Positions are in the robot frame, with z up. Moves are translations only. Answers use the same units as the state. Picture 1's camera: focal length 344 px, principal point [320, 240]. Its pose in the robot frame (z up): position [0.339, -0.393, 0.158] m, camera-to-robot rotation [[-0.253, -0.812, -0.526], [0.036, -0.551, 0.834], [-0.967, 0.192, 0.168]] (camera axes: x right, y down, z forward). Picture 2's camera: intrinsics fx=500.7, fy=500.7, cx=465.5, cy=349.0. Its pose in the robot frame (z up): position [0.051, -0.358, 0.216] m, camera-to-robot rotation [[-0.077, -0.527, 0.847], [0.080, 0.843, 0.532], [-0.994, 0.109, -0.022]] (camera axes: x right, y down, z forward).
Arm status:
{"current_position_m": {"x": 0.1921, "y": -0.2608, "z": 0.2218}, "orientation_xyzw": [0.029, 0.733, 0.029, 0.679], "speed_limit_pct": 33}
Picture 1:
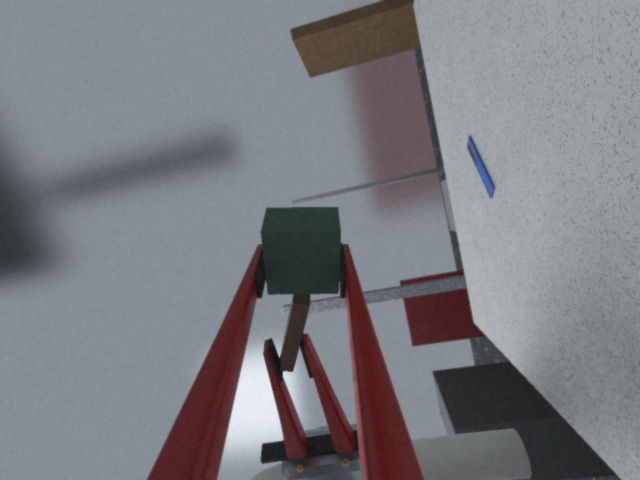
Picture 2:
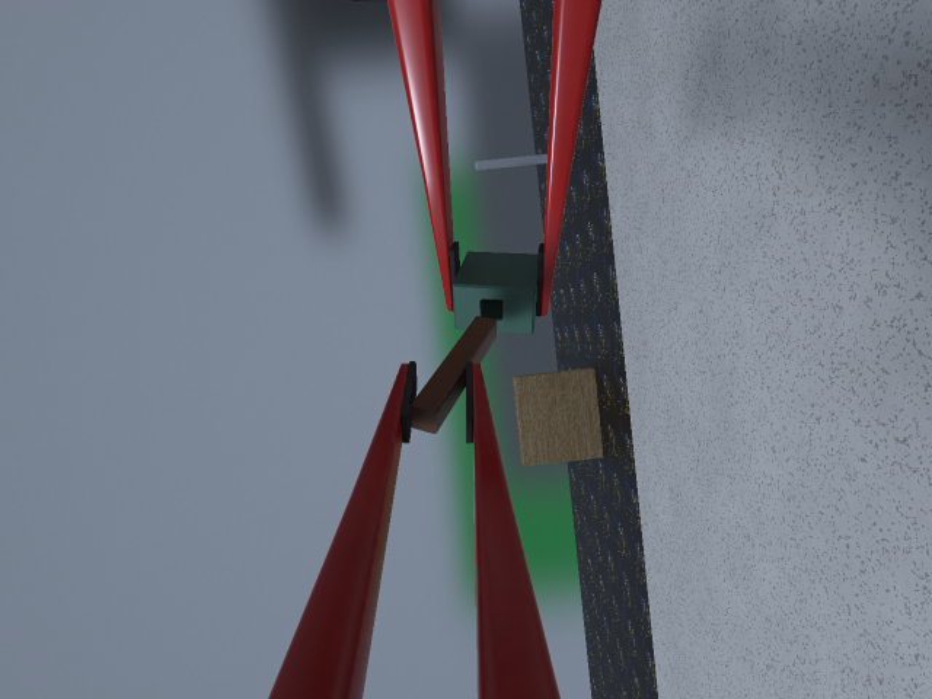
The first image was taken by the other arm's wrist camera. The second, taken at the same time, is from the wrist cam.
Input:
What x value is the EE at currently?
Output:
0.1921
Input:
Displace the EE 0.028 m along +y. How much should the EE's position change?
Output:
{"x": 0.0000, "y": 0.0280, "z": 0.0000}
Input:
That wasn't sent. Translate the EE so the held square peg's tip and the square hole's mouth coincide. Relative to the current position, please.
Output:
{"x": 0.0119, "y": -0.0013, "z": -0.0039}
